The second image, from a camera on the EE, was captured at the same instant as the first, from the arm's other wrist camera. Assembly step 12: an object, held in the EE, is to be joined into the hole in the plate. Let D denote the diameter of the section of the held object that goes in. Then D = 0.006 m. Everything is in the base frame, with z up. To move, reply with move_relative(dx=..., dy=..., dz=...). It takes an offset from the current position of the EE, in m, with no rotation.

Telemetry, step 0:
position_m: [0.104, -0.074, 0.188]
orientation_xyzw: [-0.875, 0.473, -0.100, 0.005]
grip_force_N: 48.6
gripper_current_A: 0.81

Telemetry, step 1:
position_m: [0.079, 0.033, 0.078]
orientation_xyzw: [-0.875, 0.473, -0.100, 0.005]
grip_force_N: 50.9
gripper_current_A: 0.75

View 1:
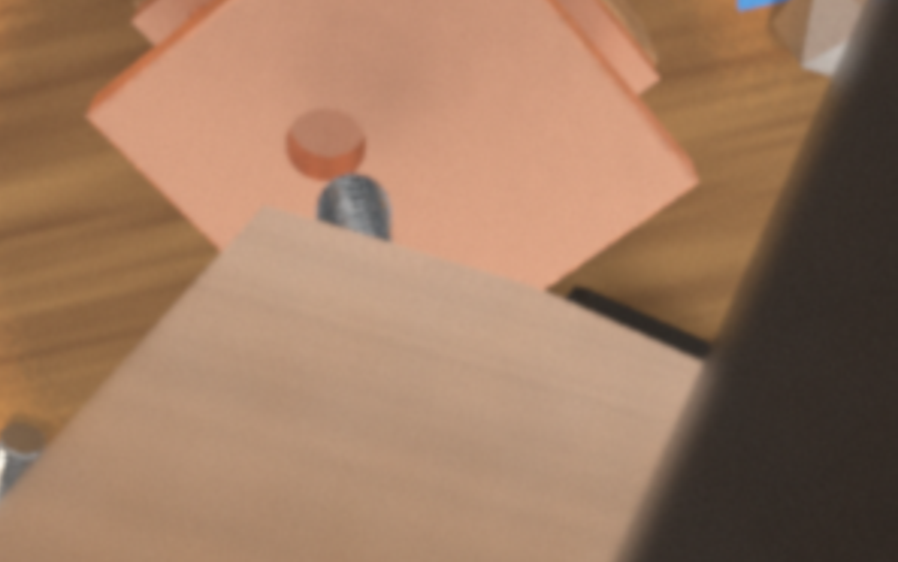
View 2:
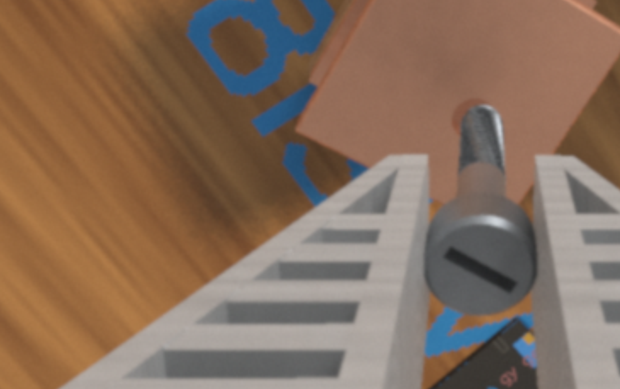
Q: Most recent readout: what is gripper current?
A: 0.75 A
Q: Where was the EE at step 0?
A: [0.104, -0.074, 0.188]
